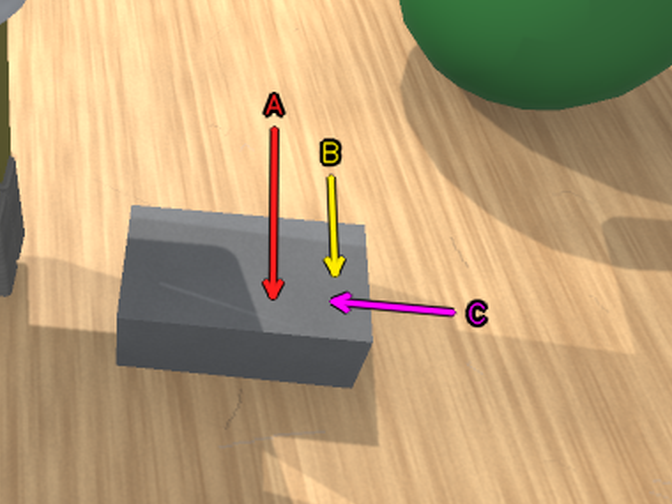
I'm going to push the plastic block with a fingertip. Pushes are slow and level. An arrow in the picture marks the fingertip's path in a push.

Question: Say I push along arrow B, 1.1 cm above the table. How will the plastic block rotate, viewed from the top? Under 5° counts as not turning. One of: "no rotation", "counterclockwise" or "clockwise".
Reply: clockwise
